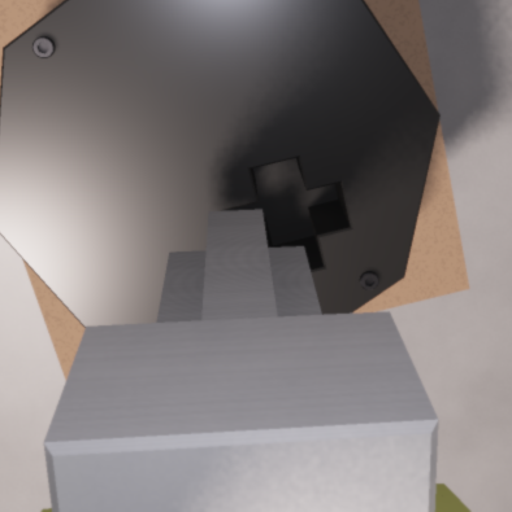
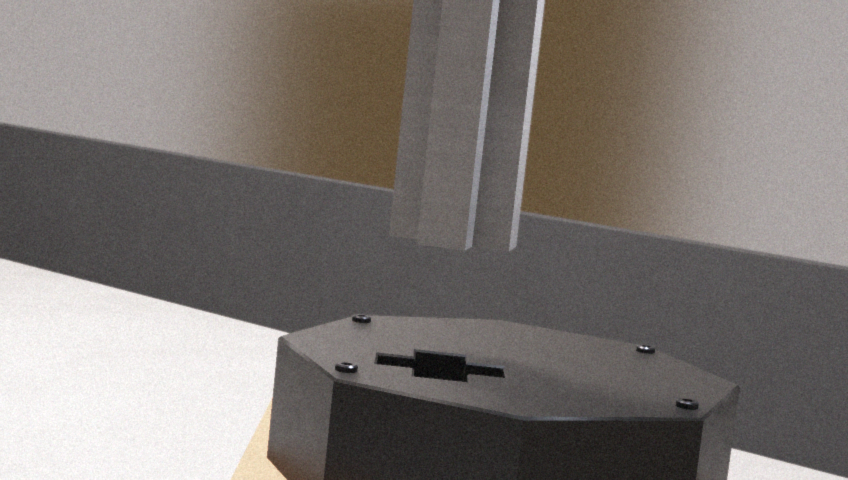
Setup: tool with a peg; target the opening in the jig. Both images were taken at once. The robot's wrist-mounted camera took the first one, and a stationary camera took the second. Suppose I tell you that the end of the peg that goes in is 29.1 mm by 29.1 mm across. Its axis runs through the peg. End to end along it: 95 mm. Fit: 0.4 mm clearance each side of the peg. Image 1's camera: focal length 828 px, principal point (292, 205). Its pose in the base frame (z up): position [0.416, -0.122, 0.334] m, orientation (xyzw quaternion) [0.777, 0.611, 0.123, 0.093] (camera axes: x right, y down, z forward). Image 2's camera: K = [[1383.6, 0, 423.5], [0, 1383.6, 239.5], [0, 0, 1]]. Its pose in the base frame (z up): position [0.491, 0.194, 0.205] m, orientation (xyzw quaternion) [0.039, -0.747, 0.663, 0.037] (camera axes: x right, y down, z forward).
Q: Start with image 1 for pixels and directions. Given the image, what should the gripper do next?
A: Twist the peg 12° counterclockwise, as seen from its back end. Move the peg 13 mm right and 2 mm to the near side. Then slide it straight in.
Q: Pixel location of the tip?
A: (238, 273)
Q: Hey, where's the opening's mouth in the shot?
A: (288, 219)
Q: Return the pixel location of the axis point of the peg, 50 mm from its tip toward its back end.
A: (242, 389)
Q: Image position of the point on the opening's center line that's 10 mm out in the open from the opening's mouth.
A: (291, 232)
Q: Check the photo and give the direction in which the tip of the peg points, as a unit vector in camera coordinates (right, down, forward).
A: [-0.08, -0.30, 0.95]
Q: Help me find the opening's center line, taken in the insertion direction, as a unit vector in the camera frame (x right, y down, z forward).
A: [-0.08, -0.30, 0.95]
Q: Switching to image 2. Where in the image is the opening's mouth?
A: (440, 365)
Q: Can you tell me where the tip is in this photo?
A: (453, 241)
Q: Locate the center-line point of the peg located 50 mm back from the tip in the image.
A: (476, 32)
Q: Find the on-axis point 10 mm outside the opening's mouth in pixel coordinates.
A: (445, 323)
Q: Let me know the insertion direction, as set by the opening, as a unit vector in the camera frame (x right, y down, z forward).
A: [-0.11, 0.99, 0.12]
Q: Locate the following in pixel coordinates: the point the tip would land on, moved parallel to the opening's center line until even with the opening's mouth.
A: (440, 353)
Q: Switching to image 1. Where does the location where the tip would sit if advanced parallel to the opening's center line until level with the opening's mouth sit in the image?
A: (236, 232)
